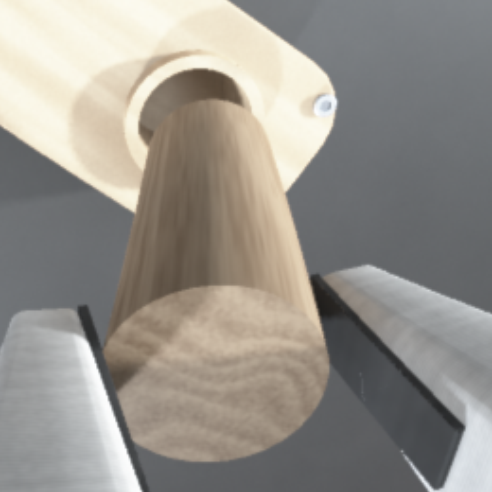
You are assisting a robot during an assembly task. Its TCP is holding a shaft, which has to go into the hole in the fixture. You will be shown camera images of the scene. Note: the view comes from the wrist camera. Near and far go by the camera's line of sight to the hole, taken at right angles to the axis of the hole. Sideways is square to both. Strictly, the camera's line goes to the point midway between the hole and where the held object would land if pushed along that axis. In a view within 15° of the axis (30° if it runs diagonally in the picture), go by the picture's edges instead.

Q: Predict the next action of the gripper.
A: Tilt the shaft's rear end 8 deg right and 6 deg away from the camera, pivoting on its tip. Shift the shaft 1.0 mm right and 1.7 mm toward the camera. Then push it straight in.
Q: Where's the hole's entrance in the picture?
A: [196, 124]
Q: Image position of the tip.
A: [209, 159]
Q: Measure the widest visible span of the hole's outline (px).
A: 117 px
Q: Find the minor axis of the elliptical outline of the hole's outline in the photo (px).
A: 106 px
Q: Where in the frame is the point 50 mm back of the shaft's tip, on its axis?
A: [213, 311]
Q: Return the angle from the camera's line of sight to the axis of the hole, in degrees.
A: 21 deg
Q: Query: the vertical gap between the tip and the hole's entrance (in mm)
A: 13.3 mm
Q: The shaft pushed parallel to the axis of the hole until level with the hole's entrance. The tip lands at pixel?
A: [195, 134]
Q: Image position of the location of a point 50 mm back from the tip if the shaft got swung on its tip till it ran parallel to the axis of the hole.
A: [294, 314]
